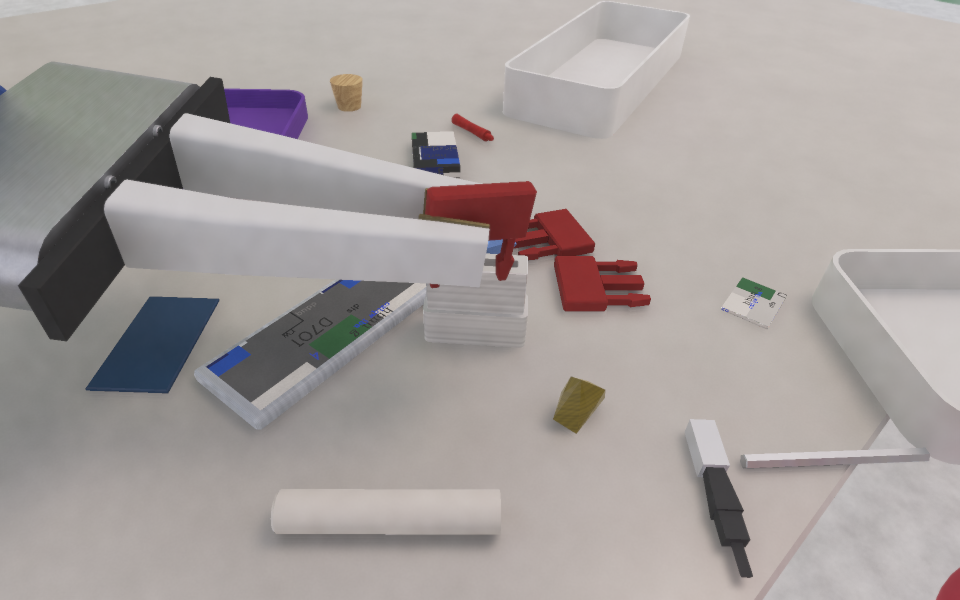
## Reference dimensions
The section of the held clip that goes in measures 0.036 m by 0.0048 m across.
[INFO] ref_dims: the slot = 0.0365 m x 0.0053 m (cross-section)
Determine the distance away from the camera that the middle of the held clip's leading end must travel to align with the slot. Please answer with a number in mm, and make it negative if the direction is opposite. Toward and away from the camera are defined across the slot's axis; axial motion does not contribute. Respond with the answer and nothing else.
21.2
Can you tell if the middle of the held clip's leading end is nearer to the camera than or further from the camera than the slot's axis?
Nearer
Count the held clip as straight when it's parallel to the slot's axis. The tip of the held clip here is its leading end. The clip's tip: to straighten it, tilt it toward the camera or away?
Toward, by 5°.
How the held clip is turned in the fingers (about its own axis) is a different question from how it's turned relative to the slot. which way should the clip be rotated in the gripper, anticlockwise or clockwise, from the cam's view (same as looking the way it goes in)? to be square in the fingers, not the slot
clockwise
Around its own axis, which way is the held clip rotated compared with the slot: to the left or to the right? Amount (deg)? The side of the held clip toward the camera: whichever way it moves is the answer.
Right, 21°
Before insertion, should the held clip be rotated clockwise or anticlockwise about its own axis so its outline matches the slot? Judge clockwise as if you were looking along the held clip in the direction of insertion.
Clockwise
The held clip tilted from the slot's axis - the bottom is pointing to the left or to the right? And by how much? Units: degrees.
Left, 6°
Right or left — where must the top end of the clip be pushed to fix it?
It must be pushed to the left.
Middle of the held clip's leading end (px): (468, 280)
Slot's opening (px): (477, 261)
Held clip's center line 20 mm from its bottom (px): (474, 242)
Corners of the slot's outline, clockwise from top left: (437, 255), (518, 260), (518, 267), (435, 262)
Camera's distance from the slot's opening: 25.9 cm
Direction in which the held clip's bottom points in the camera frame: [-0.13, 0.70, 0.71]
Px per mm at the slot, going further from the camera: 1.4
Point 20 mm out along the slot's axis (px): (478, 223)
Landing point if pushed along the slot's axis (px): (467, 292)
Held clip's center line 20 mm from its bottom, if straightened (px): (468, 240)
